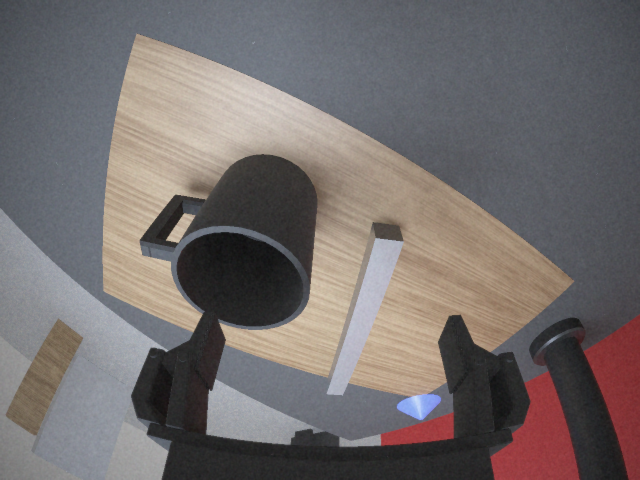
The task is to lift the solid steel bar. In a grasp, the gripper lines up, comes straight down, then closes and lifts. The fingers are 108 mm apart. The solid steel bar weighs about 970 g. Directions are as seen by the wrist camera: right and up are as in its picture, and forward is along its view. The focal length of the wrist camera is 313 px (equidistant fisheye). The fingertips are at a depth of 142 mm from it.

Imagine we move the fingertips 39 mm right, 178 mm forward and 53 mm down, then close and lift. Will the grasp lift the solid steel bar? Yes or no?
Yes

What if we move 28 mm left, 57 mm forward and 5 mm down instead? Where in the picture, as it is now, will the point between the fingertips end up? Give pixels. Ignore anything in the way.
(285, 314)

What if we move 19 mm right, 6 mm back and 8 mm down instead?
(372, 351)

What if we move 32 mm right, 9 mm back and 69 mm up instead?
(405, 180)

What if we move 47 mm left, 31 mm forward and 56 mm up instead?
(247, 216)

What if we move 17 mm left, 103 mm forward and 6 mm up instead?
(305, 286)

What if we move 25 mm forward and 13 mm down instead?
(330, 341)

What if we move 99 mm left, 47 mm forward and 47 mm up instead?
(175, 233)

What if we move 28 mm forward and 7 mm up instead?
(330, 305)
